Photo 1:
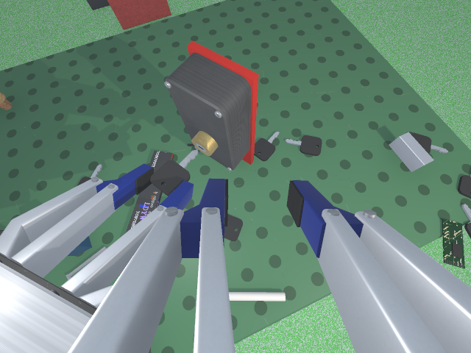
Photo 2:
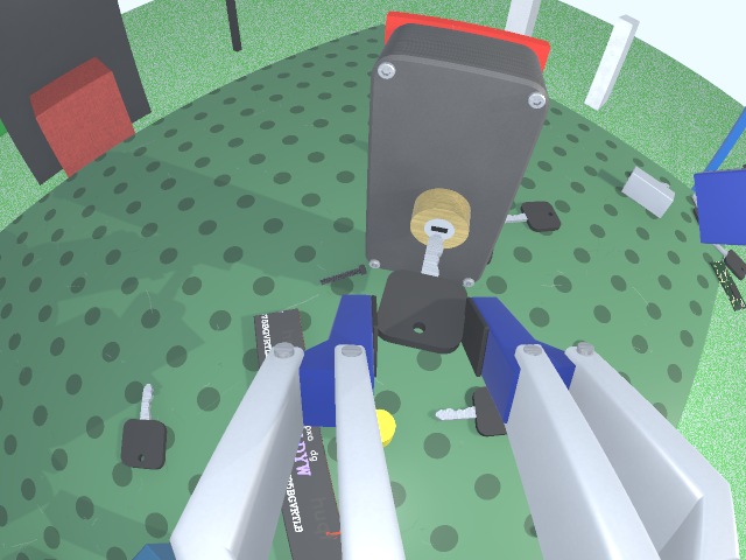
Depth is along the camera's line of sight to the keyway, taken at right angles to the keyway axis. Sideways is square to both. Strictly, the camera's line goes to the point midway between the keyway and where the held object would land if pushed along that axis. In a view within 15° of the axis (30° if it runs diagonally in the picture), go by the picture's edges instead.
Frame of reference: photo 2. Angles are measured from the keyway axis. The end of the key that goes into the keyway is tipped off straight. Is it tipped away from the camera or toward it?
away
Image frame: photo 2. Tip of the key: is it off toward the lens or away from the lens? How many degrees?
Away from the lens, 6°
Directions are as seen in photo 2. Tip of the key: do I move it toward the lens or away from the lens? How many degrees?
Toward the lens, 6°
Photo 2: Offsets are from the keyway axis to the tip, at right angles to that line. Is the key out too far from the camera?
No
